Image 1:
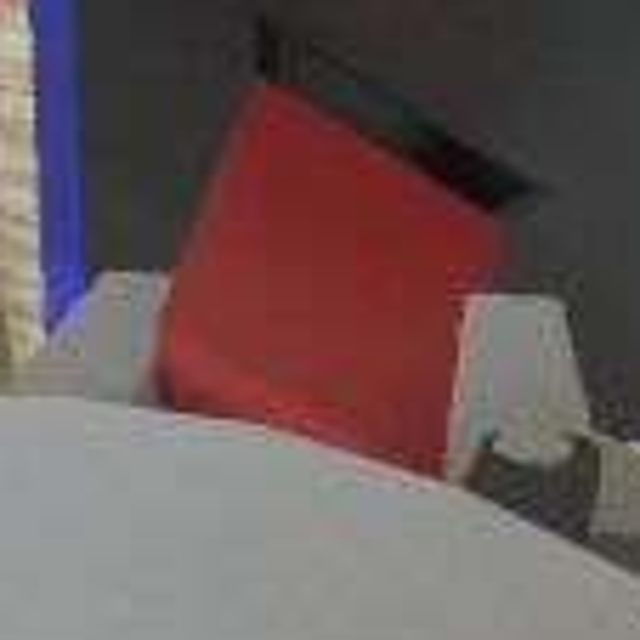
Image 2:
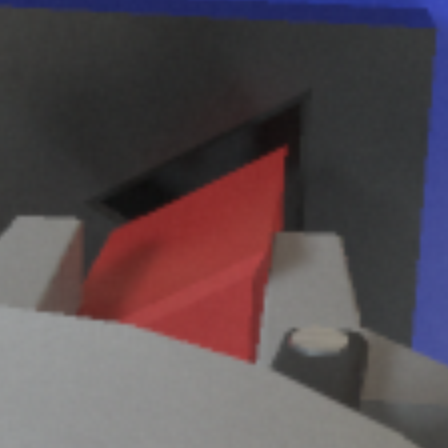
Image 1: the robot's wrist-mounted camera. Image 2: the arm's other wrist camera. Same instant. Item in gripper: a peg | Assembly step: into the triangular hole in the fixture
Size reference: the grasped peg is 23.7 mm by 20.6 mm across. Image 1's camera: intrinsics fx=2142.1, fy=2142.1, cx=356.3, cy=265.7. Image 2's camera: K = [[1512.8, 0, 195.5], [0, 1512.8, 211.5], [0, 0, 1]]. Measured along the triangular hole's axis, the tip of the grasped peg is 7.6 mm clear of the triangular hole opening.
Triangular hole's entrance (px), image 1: [346, 183]
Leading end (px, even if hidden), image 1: [338, 205]
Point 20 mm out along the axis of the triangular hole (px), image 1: [321, 280]
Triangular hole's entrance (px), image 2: [229, 211]
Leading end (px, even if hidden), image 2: [224, 236]
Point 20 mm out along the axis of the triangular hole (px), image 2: [217, 253]
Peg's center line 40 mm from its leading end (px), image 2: [194, 342]
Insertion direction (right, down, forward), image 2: [0.09, -0.24, 0.97]
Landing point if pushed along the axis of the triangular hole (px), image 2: [229, 220]
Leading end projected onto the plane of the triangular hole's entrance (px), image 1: [347, 170]

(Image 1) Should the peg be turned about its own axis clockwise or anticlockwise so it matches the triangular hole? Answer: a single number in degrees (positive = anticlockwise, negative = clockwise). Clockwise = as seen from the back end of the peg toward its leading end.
0

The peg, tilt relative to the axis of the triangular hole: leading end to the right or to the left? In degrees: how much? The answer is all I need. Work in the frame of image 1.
0°

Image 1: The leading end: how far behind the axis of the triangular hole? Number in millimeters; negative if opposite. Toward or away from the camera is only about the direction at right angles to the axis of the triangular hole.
-1.2

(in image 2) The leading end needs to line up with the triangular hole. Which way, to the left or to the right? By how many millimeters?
Right, 0.1 mm
